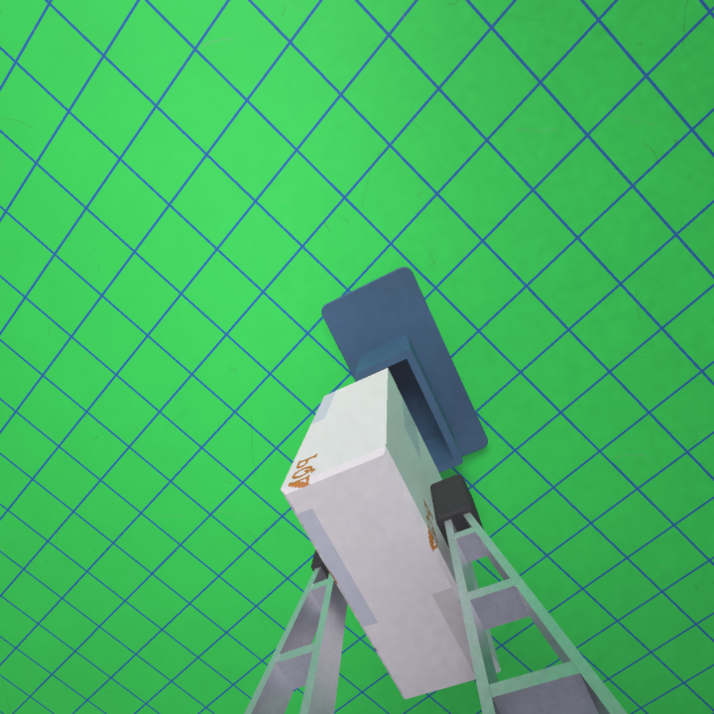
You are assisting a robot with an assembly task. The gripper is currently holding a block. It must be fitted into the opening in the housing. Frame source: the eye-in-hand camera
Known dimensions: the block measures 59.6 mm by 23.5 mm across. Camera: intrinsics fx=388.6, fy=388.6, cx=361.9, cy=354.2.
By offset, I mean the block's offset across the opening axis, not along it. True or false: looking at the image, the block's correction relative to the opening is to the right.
True
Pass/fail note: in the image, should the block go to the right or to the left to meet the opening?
To the right
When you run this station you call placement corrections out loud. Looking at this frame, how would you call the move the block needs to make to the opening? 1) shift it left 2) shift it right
2
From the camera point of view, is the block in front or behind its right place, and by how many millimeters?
In front, 15.2 mm
